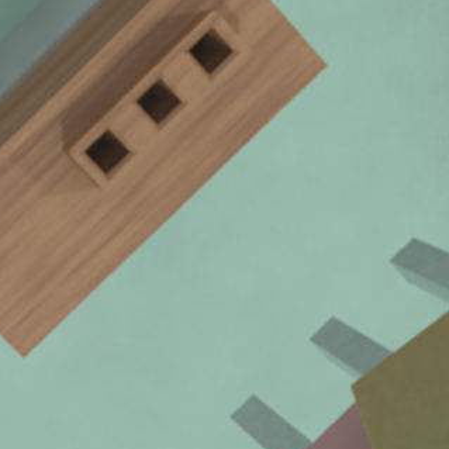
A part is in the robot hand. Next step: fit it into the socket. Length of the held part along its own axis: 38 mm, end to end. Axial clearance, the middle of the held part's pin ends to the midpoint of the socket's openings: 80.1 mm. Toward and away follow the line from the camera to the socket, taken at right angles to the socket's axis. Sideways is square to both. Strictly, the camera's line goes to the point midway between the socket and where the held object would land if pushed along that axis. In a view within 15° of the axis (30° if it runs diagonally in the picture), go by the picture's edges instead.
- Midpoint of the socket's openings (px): (160, 101)
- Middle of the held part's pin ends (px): (330, 338)
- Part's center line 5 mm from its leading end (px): (354, 353)
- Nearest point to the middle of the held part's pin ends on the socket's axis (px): (383, 165)
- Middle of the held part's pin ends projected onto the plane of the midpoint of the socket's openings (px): (129, 213)
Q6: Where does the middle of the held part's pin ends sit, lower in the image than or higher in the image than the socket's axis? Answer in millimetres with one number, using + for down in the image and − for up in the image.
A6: +19.1
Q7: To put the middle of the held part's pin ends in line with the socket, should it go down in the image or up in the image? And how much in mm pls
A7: Up, 19.1 mm
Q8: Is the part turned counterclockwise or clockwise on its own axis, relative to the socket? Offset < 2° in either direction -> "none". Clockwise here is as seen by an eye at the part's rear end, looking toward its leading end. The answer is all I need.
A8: none
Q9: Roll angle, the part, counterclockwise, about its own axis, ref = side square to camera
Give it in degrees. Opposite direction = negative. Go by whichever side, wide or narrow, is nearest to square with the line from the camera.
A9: -13
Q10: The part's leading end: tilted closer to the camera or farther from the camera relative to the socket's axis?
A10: Closer
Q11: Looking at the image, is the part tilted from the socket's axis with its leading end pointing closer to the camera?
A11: Yes
